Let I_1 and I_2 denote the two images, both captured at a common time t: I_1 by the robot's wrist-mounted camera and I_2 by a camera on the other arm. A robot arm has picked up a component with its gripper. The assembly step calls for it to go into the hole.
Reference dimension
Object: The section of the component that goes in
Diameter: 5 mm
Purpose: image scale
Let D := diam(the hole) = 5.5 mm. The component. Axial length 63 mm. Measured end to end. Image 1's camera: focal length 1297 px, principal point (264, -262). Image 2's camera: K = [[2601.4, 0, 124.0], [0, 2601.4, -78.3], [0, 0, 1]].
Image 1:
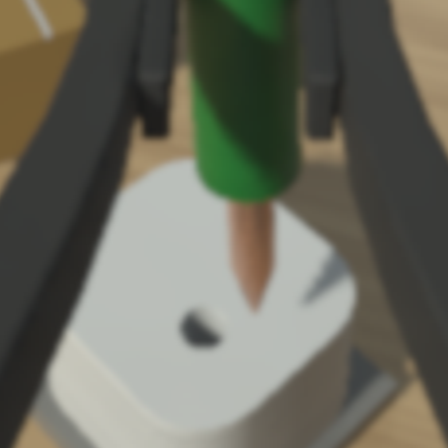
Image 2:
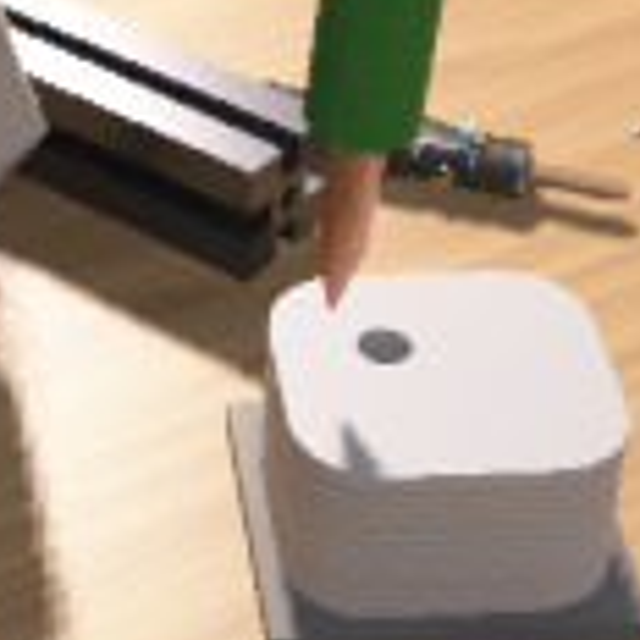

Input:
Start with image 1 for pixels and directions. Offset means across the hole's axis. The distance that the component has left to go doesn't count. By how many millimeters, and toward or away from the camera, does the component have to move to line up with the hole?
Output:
3 mm away from the camera.

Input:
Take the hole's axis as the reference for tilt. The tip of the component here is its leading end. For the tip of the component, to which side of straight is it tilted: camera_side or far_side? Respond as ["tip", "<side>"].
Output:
["tip", "camera_side"]

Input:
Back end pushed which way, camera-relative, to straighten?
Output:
Toward the camera.
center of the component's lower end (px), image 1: (255, 311)
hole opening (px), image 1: (204, 327)
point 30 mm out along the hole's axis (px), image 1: (204, 131)
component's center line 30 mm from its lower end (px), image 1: (246, 94)
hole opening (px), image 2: (384, 346)
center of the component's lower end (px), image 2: (331, 307)
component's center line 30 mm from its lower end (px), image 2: (375, 34)
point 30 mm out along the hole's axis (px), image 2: (408, 81)
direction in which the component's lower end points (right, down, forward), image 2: [-0.09, 0.87, 0.49]
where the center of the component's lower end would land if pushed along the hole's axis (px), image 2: (327, 362)
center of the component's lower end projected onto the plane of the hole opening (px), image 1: (253, 350)
